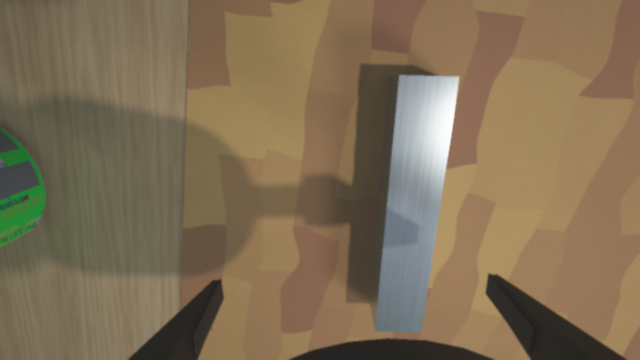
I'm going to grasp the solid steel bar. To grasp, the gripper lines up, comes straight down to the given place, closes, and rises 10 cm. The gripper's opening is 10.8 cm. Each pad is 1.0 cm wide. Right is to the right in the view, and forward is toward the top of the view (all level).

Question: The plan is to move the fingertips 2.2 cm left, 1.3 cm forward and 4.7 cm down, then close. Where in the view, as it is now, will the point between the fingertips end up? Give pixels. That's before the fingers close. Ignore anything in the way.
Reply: [305, 211]

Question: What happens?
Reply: A finger hits the solid steel bar on the way in.

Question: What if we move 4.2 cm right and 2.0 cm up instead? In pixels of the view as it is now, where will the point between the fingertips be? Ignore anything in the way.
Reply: [478, 321]
